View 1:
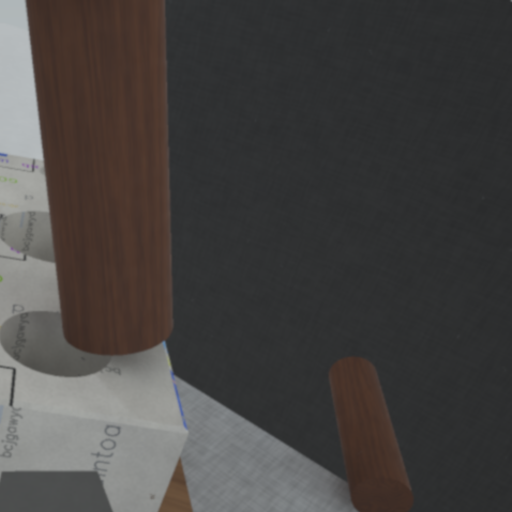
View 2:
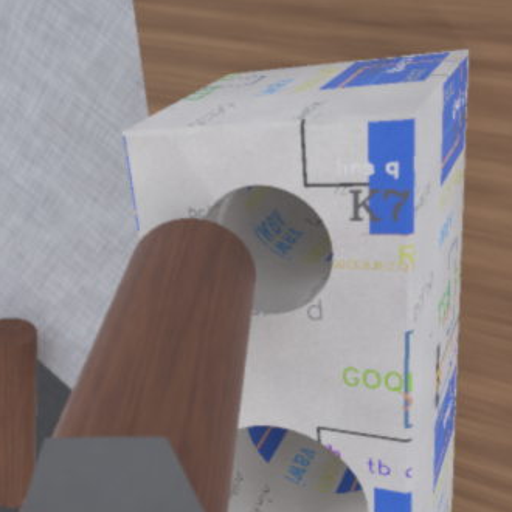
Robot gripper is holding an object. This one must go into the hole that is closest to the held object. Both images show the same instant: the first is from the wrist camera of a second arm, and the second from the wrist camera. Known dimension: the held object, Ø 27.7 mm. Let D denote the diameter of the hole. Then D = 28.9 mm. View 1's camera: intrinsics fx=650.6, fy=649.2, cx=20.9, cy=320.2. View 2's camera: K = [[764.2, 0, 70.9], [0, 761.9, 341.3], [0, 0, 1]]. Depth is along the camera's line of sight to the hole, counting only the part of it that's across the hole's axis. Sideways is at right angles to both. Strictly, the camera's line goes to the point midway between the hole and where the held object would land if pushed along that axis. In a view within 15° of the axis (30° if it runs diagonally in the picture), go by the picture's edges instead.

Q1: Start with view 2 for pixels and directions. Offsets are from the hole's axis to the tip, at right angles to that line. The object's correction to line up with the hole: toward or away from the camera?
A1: Toward
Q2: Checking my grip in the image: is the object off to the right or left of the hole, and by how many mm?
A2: Left, 7.1 mm
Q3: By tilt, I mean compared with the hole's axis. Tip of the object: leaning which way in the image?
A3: Left
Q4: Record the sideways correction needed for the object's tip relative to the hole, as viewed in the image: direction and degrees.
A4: Right, 14°
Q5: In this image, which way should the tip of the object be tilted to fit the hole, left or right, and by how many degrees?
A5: Right, 14 degrees
